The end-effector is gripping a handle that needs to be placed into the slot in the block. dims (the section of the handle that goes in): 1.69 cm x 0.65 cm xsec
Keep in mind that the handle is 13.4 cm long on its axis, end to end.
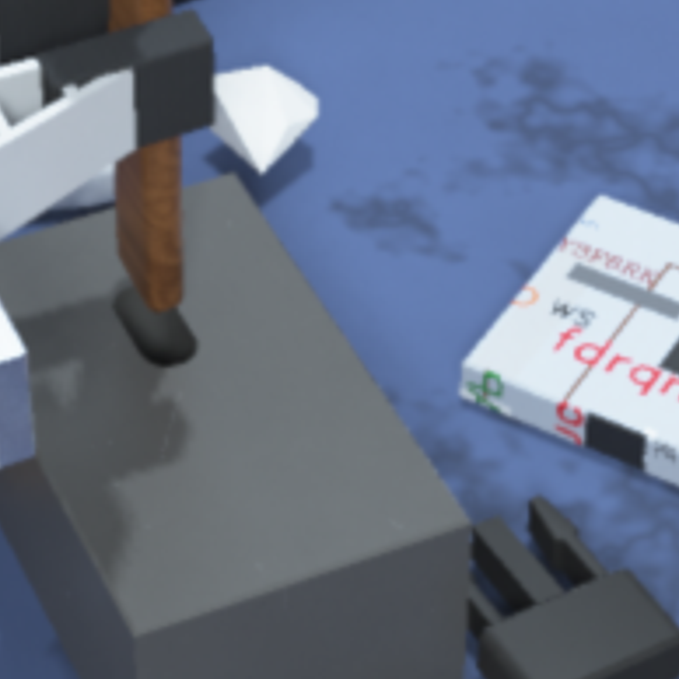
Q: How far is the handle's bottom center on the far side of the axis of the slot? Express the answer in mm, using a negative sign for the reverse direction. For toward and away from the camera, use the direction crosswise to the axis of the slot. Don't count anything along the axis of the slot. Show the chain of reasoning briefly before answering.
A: Bottom at (151, 290), slot at (155, 325)
Gap along the axis ≈ 2.3 mm
Pushed straight in, it lands at (151, 301)
Its miss has a component of 23.5 px further from the camera
Scale that way ≈ 4.37 px/mm
Offset = 23.5 / 4.37 = 5.4 mm
=> 5.4
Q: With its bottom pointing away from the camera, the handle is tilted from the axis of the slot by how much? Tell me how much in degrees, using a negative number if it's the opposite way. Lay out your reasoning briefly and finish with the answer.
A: Bottom at (151, 290)
50 mm back along its center line: (143, 47)
If it were straight, that would be at (139, 38)
The difference has a component of 9.0 px nearer to the camera
At about 4.27 px/mm, that's 9.0 / 4.27 = 2.1 mm
Its top leans asin(2.1 / 50) = 2° that way, so its bottom points further from the camera
=> 2
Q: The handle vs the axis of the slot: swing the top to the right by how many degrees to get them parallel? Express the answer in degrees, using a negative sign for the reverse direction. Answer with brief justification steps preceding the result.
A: Bottom at (151, 290)
50 mm back along its center line: (143, 47)
If it were straight, that would be at (139, 38)
The difference has a component of 3.6 px to the right
At about 6.87 px/mm, that's 3.6 / 6.87 = 0.5 mm
Its top leans asin(0.5 / 50) = 1° that way, so its bottom points to the left
=> -1
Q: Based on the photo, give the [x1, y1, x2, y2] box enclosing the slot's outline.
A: [112, 284, 198, 366]
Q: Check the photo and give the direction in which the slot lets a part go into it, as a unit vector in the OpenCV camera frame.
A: [0.03, 0.73, 0.68]
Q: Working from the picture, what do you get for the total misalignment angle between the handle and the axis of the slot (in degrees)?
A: 2
